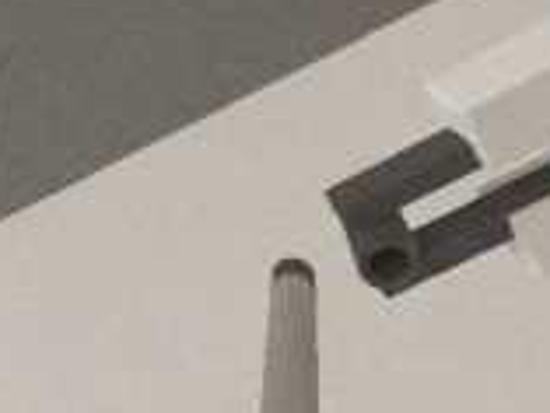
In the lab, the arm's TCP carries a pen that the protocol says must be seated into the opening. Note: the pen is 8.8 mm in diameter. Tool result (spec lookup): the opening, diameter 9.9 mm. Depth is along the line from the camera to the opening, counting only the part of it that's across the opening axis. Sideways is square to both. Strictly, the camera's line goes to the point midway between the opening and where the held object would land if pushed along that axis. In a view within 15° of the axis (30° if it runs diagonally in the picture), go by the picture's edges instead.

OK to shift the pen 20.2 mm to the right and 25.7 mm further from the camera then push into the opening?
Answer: No. Swing the pen's tail end 5° to the right and 16° further from the camera, pivoting on its leading end. Then make that move, and push it straight in.
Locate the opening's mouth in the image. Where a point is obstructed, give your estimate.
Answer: [390, 266]
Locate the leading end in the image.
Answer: [293, 274]
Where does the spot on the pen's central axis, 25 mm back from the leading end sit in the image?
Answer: [292, 325]
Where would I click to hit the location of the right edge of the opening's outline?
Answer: [412, 261]
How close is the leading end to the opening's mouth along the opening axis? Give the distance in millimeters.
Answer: 28.5 mm
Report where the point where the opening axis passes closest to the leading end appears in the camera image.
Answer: [422, 345]
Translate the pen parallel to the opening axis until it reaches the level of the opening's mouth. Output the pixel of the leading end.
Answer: [275, 202]
